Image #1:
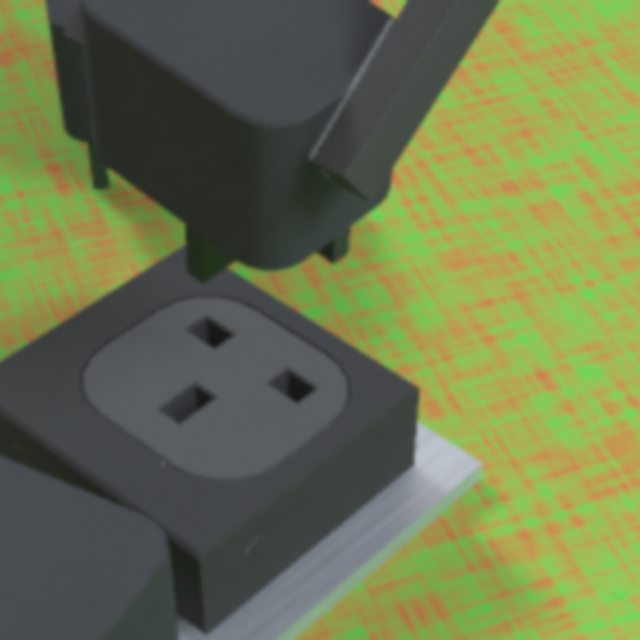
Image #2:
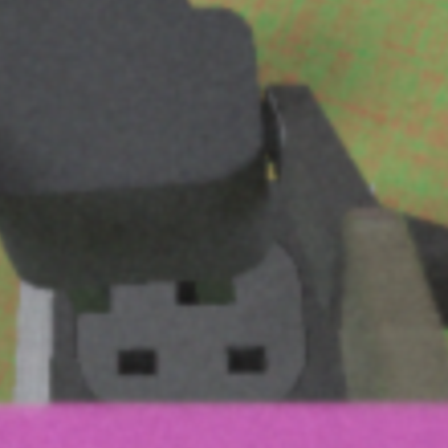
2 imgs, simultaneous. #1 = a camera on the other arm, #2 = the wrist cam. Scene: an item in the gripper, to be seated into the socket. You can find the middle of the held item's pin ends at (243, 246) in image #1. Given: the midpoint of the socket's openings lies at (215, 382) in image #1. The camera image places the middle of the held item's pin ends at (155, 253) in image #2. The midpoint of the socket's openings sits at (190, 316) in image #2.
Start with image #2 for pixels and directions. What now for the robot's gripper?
Swing the item's top 6° to the right and 3° toward the viewer, pivoting on its bottom. Shift the item 6.1 mm to the right and 2.7 mm away from the viewer. Then slide it straight in.

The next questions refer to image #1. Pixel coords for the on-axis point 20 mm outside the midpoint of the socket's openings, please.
(210, 301)

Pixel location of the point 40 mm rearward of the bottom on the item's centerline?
(243, 54)

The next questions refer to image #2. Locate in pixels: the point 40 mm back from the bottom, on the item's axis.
(119, 123)

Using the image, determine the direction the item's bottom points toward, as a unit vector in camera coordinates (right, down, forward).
[0.16, 0.59, 0.79]

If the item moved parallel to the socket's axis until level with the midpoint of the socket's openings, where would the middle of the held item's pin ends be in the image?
(160, 330)

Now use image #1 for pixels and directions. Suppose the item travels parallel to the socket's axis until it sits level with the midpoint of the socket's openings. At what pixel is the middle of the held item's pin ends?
(249, 390)

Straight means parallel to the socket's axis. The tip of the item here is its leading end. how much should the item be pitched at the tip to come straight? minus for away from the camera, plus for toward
+7°

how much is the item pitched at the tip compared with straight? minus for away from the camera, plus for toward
-7°
